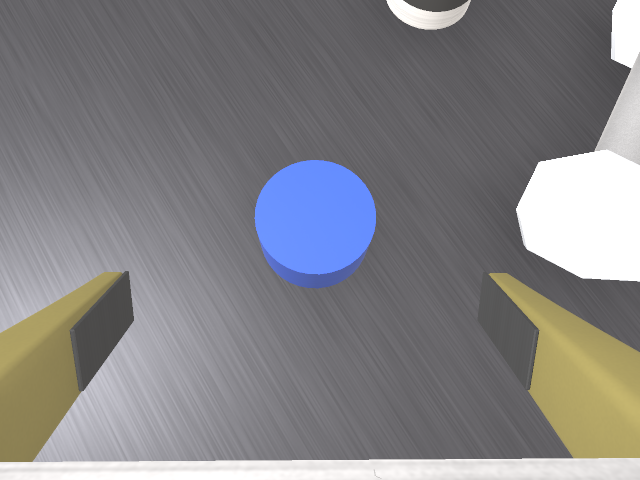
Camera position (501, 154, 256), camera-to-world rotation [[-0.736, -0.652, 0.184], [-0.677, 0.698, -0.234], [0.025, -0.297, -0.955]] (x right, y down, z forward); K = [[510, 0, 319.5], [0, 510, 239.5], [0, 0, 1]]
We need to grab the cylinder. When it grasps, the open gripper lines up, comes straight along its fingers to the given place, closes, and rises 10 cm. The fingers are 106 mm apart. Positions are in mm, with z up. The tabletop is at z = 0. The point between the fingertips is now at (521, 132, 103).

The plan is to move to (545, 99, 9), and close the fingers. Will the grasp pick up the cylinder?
Yes

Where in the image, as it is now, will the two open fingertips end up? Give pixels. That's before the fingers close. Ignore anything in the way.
(211, 251) and (422, 252)
